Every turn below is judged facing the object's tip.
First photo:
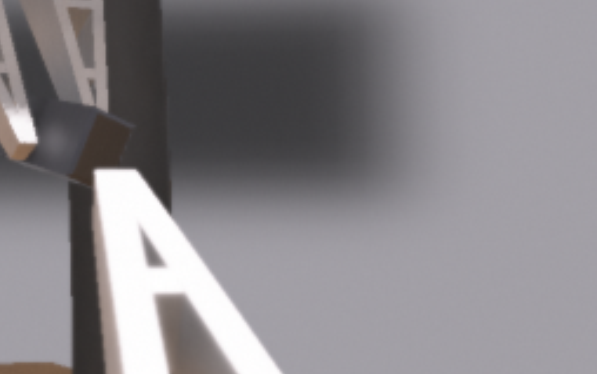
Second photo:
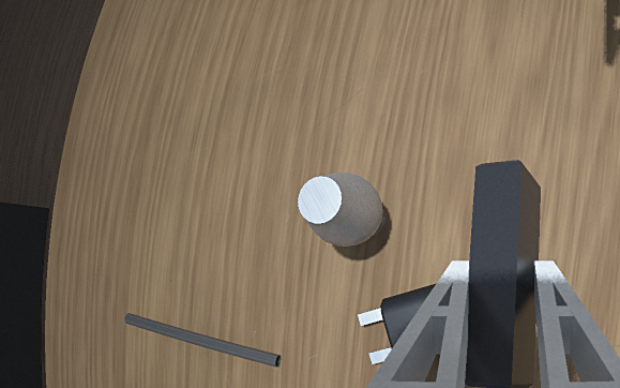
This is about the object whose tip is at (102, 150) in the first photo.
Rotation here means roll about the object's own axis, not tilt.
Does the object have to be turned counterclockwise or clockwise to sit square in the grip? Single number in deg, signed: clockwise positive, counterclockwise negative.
-19.7
